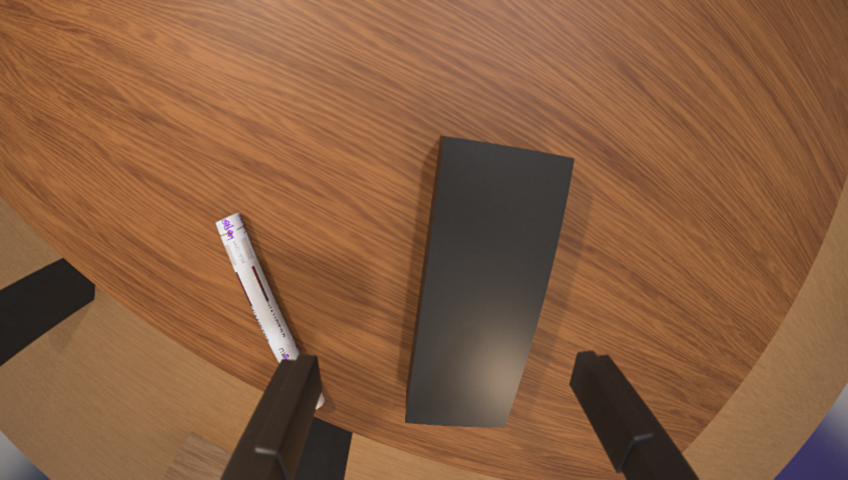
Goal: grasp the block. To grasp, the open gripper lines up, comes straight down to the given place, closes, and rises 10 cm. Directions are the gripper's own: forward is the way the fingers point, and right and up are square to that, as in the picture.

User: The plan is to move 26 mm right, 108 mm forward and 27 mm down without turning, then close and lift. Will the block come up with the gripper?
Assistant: Yes.

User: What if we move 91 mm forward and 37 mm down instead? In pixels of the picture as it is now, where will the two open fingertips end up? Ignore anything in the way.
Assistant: [365, 327] and [500, 327]
